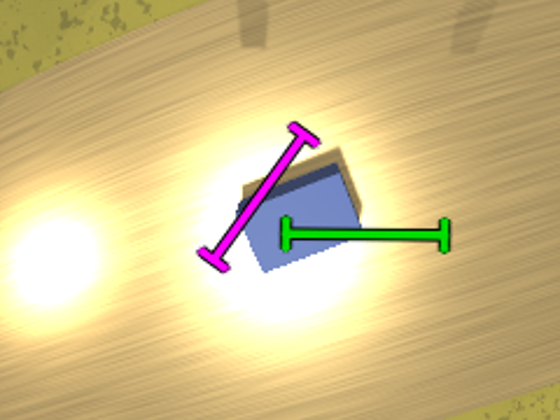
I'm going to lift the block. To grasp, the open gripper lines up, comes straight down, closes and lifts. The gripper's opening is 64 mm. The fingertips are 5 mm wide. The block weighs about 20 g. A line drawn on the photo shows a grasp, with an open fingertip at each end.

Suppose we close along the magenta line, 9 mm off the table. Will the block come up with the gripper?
No
